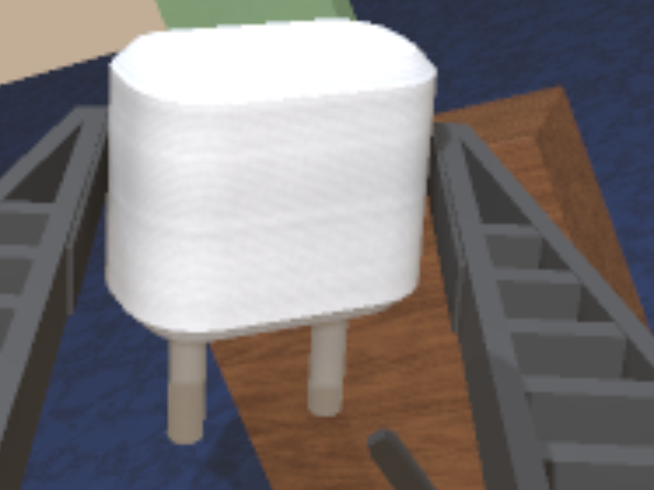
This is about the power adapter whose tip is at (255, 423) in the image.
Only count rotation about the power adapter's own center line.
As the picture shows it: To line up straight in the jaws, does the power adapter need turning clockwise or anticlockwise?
clockwise
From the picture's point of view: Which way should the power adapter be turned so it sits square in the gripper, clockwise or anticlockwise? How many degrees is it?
clockwise, 25°
